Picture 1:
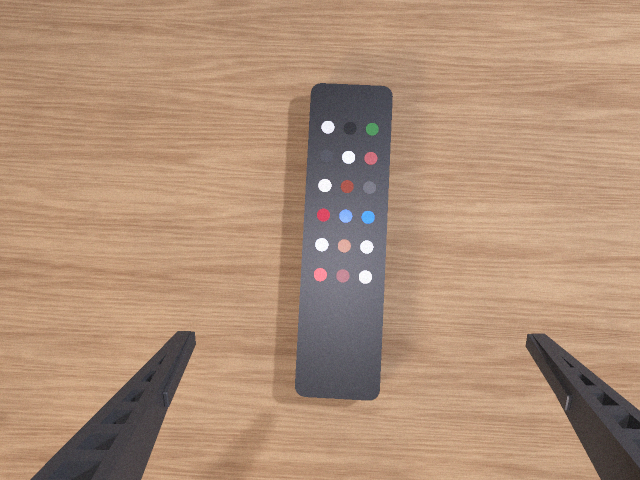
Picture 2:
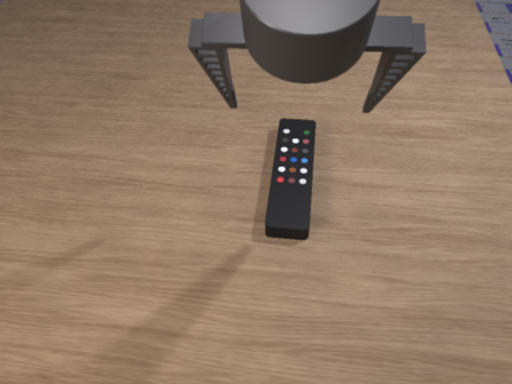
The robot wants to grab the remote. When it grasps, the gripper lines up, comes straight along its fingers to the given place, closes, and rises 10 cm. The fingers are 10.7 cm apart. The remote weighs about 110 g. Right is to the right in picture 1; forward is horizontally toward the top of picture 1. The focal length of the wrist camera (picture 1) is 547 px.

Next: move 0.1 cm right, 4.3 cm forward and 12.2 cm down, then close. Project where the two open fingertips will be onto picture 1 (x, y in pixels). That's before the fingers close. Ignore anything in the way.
[251, 235] and [446, 235]

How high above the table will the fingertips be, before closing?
0.9 cm

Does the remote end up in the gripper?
Yes
